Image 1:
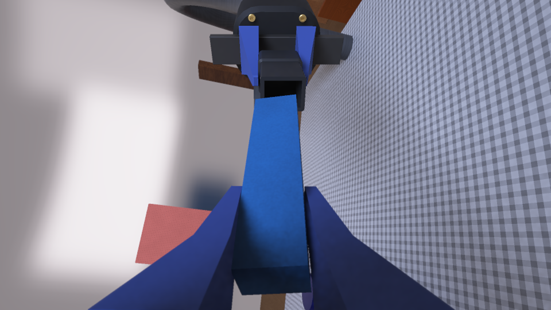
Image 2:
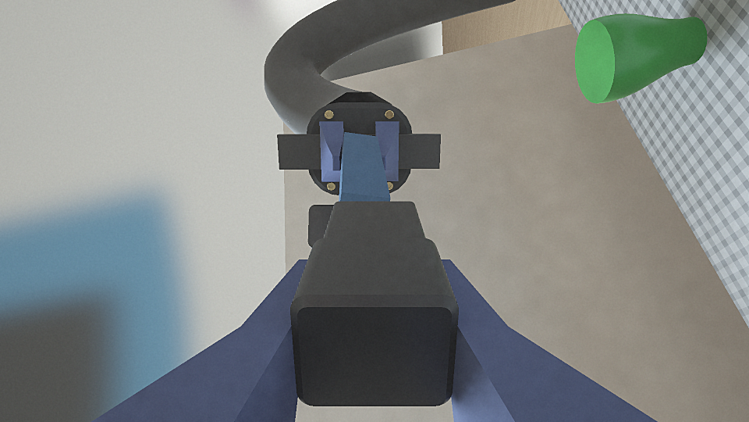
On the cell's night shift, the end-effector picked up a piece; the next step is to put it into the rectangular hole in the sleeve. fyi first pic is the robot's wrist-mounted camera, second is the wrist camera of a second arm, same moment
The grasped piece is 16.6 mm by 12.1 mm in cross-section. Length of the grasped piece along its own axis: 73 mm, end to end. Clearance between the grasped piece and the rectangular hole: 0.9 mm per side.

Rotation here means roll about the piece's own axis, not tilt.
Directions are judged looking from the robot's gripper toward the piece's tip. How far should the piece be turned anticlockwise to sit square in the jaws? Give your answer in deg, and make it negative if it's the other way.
-8.4
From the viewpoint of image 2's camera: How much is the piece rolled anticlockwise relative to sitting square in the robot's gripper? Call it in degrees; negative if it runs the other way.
-8.4
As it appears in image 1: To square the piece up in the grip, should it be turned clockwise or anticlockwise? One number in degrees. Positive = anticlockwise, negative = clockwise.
-8.4
